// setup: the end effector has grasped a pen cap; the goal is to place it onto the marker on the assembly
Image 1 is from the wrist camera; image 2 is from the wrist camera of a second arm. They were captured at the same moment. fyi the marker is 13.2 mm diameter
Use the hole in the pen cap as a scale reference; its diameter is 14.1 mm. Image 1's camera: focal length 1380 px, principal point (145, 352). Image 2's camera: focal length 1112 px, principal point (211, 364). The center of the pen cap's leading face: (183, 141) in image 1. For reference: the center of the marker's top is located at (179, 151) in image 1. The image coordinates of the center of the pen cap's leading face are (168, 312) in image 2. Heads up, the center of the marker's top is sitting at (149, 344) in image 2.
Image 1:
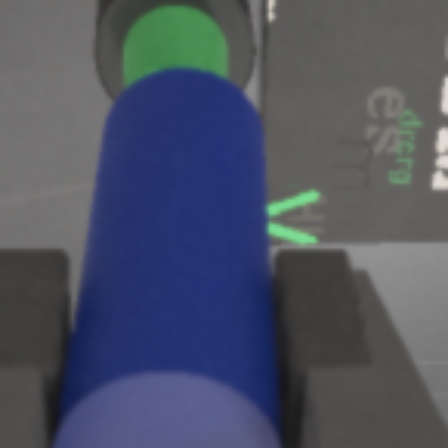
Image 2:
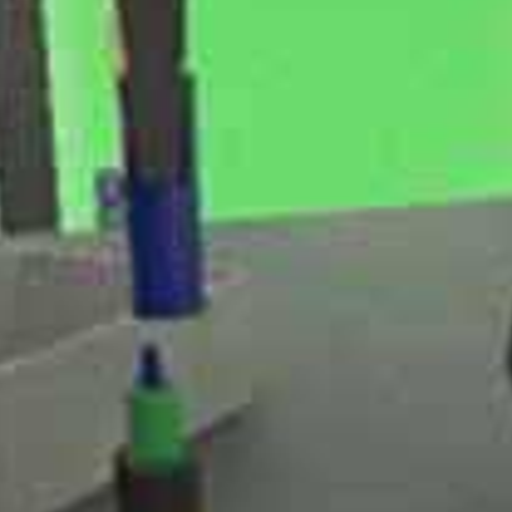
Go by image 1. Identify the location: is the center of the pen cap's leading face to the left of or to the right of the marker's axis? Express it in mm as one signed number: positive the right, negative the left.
0
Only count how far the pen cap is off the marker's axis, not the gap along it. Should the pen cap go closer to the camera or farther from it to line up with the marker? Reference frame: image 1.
Farther
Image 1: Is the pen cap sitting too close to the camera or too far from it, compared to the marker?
Too close
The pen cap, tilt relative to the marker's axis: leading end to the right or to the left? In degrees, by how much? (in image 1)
Right, 3°
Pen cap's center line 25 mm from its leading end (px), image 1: (176, 268)
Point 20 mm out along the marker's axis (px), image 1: (183, 244)
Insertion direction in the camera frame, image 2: [0.04, 0.95, 0.29]
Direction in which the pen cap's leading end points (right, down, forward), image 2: [0.04, 0.97, 0.25]
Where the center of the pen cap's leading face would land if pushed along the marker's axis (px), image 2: (170, 343)
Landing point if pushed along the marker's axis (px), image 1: (181, 111)
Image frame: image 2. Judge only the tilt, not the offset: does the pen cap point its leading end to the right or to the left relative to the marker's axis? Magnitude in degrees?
0°
